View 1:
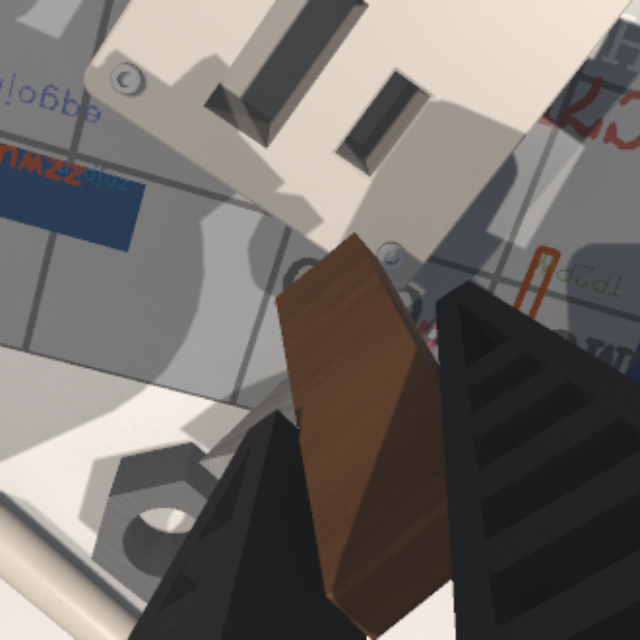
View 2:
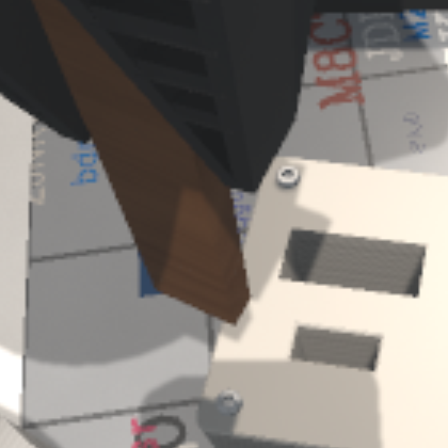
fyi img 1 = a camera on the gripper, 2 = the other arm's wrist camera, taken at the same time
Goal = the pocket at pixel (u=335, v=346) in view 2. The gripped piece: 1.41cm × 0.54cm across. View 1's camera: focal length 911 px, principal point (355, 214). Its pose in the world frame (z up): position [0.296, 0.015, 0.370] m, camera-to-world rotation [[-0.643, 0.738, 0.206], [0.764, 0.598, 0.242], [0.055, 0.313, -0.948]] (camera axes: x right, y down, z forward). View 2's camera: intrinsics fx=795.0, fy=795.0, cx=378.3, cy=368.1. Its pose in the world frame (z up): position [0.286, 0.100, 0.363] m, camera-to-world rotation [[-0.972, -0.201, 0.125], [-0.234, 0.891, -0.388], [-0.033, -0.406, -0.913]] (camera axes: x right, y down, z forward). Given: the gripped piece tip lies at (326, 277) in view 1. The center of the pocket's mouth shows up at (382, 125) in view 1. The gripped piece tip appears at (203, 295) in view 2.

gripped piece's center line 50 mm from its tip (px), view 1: (392, 460)
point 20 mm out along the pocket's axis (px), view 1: (395, 159)
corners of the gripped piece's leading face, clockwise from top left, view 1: (279, 296), (353, 235), (374, 258), (300, 319)
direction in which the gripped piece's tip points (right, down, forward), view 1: [-0.14, -0.24, 0.96]
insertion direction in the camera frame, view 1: [-0.05, -0.31, 0.95]
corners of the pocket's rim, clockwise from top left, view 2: (296, 324), (380, 336), (374, 369), (289, 357)
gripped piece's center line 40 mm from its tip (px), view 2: (154, 134)
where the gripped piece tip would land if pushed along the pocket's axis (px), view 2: (227, 345)
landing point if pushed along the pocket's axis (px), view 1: (323, 233)
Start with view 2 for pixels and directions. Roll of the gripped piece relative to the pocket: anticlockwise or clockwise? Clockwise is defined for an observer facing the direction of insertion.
clockwise
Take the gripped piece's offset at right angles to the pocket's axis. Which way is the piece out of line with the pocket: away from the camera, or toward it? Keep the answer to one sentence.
It is out of line away from the camera.
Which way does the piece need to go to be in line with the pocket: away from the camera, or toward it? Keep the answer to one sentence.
It needs to go toward the camera.
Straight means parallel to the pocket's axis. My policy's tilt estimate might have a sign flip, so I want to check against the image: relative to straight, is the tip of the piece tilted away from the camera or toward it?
The tip is tilted away from the camera.
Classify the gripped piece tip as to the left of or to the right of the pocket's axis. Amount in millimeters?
left, 18 mm
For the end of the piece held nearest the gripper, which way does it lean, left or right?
right
